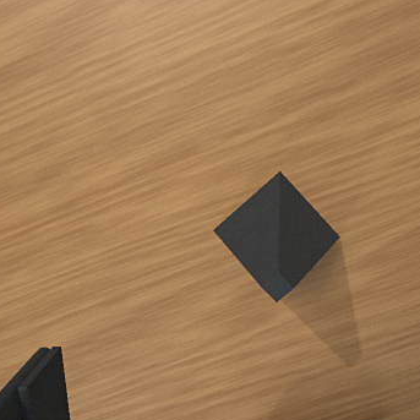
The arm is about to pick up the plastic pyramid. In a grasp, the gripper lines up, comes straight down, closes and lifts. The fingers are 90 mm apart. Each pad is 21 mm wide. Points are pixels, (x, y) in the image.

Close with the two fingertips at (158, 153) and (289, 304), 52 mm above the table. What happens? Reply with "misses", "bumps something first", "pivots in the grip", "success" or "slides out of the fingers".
success
